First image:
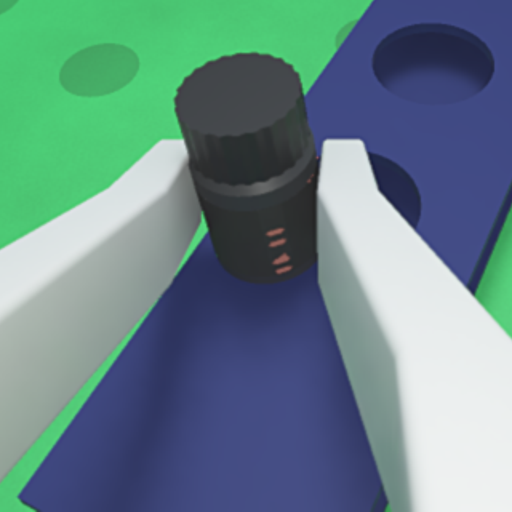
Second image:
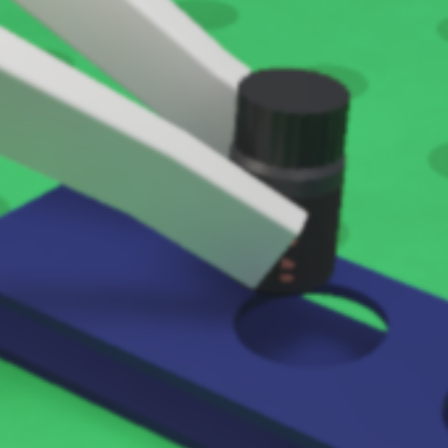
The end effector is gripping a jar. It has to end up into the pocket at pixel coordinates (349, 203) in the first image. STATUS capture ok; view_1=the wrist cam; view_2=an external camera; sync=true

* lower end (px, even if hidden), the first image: (273, 242)
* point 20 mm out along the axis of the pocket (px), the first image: (346, 142)
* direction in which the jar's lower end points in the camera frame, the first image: [0.09, 0.74, 0.66]
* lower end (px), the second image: (277, 272)
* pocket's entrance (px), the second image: (311, 323)
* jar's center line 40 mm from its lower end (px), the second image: (293, 97)
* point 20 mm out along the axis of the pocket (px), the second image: (313, 238)
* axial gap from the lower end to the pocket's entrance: 1 mm
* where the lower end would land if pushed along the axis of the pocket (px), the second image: (277, 276)
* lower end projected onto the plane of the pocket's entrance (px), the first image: (273, 245)

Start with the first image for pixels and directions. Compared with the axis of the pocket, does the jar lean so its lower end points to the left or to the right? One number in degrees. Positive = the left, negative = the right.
-2.8

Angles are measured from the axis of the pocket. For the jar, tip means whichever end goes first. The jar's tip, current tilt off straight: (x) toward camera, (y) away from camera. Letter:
x

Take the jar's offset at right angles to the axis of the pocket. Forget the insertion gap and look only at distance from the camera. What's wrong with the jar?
Too close to the camera.

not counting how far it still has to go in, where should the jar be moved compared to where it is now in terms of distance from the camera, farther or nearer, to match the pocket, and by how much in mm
farther, 9 mm
